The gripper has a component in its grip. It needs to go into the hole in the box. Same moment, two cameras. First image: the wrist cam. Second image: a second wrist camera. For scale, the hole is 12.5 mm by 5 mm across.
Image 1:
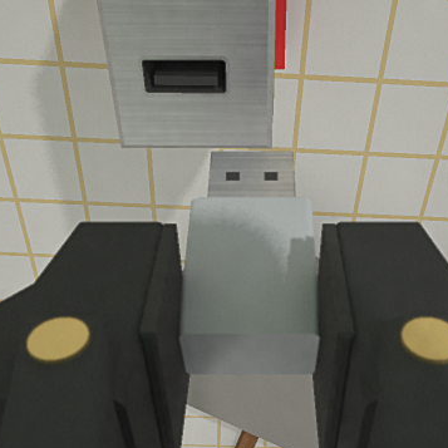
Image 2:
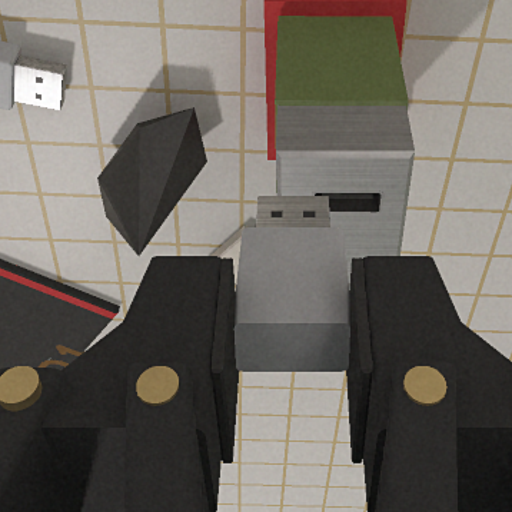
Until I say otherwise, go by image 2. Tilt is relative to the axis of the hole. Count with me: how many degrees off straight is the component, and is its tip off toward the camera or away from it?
11 degrees, away from the camera.

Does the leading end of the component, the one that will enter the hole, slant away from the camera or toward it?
away

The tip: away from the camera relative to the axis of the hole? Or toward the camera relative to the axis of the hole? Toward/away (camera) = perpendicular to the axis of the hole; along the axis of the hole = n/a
Toward

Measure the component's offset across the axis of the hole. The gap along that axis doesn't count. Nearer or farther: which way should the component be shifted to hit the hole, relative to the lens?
Farther

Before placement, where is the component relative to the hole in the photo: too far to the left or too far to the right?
It's too far to the left.
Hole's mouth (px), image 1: [184, 76]
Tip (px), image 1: [252, 162]
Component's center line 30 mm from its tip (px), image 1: [250, 329]
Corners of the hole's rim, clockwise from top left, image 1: [141, 59], [225, 59], [226, 93], [145, 92]
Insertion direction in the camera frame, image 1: [0.00, -0.66, 0.75]
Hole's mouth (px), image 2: [347, 202]
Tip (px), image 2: [293, 206]
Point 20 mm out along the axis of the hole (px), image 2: [353, 286]
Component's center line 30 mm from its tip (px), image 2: [292, 329]
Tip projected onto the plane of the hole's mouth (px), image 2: [293, 167]
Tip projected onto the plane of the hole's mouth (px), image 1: [252, 133]

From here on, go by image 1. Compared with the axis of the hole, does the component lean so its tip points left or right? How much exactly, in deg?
Left, 2°

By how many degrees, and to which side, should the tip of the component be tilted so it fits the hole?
2° to the right
